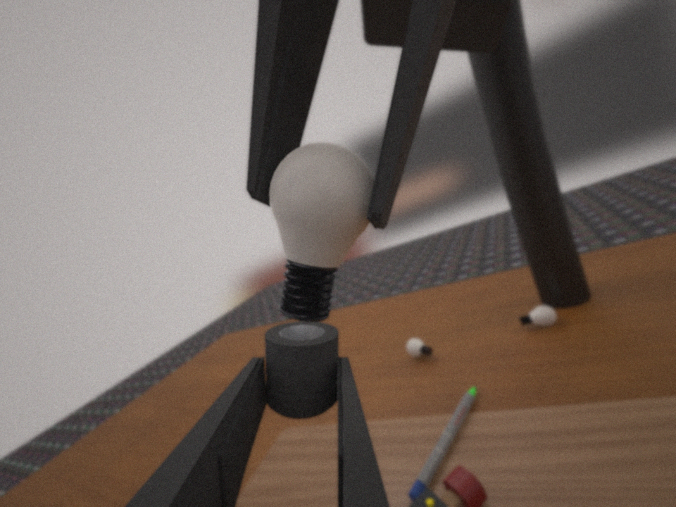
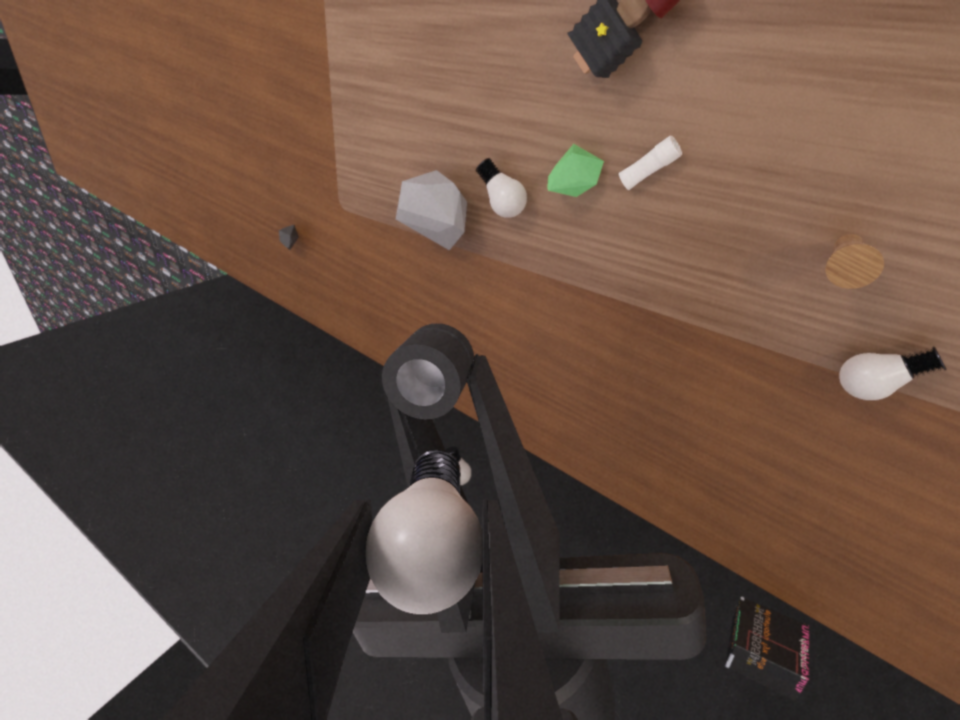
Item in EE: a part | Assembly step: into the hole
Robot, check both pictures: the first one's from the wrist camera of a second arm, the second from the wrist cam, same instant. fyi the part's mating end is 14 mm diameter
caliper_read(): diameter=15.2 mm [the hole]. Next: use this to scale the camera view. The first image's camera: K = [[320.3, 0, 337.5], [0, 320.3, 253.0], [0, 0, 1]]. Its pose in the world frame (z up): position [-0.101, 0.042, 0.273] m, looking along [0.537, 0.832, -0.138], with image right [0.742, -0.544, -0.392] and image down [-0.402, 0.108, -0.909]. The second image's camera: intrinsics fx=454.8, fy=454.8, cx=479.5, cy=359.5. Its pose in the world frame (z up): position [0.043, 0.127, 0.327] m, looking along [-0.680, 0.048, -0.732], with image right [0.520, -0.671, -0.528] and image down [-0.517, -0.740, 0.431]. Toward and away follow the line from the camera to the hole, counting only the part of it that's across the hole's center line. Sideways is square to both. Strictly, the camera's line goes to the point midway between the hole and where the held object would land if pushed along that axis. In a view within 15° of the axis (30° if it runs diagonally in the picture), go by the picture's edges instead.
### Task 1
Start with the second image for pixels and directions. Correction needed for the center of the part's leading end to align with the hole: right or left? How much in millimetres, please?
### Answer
left, 17.0 mm
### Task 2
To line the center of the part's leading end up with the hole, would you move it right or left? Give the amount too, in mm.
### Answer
left, 17.0 mm
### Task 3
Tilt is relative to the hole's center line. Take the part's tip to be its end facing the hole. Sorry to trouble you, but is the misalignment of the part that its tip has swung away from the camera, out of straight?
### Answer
Yes
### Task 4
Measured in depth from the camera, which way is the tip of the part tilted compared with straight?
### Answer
Away from the camera
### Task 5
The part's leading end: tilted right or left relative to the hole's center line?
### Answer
left
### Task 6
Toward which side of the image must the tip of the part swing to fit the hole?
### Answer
Right
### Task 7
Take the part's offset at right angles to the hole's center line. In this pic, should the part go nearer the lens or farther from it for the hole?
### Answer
Nearer
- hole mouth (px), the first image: (302,332)
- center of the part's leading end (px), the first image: (303,312)
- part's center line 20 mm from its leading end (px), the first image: (316,237)
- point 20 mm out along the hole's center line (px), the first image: (301,272)
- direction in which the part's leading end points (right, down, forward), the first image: [-0.18, 0.98, 0.13]
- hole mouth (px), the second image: (420,383)
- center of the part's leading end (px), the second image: (437,469)
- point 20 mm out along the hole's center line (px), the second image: (397,413)
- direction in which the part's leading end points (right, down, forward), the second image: [0.00, -0.35, 0.94]
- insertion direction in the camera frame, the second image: [0.18, -0.35, 0.92]
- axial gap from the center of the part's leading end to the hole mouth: 12.8 mm
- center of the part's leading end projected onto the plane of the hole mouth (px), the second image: (448,446)
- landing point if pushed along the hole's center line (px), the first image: (304,360)
